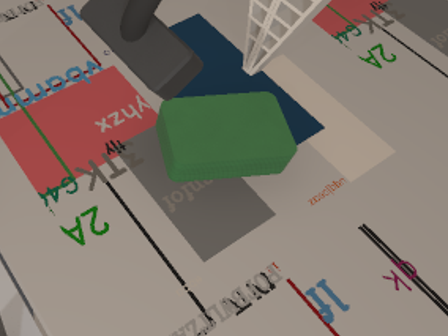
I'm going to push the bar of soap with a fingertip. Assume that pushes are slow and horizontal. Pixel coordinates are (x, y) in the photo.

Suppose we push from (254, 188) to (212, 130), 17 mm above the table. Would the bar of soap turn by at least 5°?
Yes
